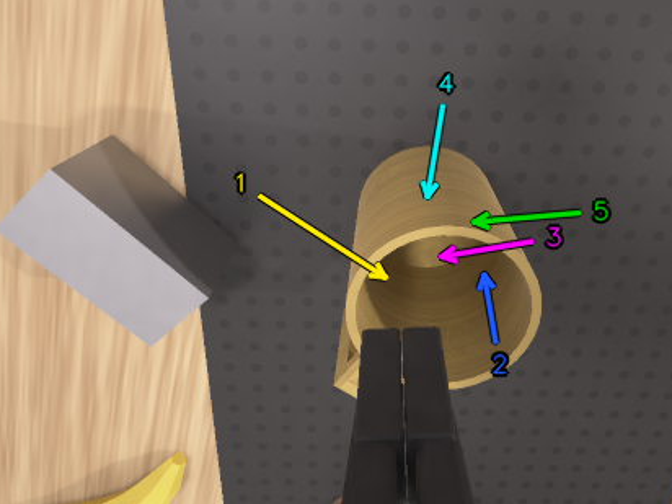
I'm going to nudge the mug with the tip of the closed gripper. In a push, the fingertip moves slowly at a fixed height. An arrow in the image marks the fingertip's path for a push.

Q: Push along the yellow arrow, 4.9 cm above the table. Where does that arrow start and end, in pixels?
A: From [260, 196] to [385, 277]

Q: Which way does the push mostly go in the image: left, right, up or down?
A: right

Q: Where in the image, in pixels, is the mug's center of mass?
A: [423, 255]

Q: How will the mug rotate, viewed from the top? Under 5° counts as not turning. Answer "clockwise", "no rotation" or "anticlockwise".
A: anticlockwise
